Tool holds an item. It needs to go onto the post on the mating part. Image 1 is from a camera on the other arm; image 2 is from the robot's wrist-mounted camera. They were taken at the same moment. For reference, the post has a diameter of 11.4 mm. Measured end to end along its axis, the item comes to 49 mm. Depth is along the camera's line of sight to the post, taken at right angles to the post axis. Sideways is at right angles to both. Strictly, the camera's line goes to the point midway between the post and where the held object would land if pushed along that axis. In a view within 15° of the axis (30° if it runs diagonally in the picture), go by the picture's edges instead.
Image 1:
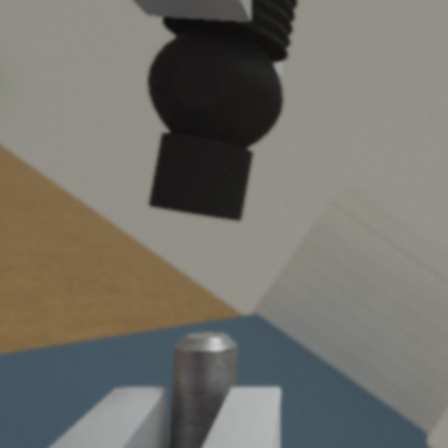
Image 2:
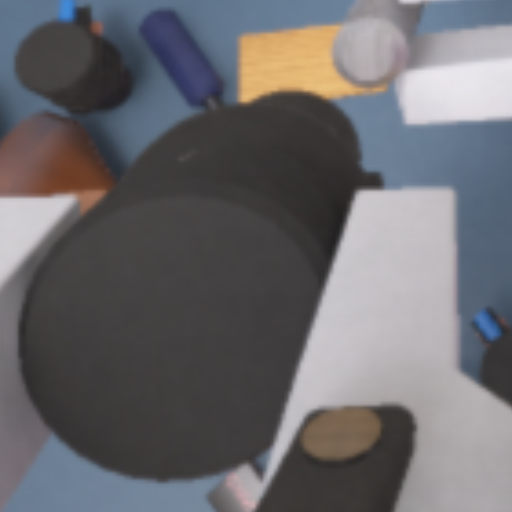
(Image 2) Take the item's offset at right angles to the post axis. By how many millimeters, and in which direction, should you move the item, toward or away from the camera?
7.3 mm toward the camera
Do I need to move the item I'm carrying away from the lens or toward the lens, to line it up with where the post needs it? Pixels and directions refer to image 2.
I need to move it toward the lens.
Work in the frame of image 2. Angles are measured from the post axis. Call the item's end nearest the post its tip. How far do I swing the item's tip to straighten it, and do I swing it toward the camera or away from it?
8°, toward the camera
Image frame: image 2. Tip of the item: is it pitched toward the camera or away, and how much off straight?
Away, 8°
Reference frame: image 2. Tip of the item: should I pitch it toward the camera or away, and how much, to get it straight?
Toward, 8°
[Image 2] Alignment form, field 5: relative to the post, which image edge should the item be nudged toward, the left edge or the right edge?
Right edge
